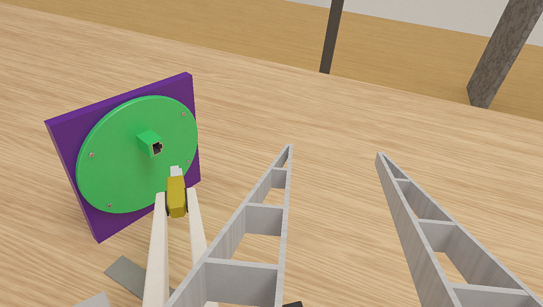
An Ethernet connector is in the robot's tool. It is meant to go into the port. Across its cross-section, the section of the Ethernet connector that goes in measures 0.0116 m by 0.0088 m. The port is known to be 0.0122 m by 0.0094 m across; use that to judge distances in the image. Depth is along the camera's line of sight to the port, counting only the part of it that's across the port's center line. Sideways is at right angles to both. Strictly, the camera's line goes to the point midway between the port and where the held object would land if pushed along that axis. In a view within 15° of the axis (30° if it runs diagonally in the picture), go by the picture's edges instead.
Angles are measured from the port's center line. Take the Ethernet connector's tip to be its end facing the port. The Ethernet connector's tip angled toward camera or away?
away
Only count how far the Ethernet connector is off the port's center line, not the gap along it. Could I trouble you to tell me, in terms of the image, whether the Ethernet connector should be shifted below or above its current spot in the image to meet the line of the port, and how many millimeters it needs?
Above, 5 mm
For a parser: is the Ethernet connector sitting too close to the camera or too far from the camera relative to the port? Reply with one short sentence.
It is too close to the camera.
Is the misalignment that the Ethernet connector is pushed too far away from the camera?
No
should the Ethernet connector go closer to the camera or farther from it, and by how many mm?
farther from the camera, 3 mm
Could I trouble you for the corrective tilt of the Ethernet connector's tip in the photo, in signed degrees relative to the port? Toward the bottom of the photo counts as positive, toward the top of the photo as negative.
+27.6°
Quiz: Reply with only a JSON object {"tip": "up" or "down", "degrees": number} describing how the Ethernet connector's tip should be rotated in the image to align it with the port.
{"tip": "down", "degrees": 27.6}
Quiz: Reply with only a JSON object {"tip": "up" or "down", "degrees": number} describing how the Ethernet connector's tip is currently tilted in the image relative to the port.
{"tip": "up", "degrees": 27.6}
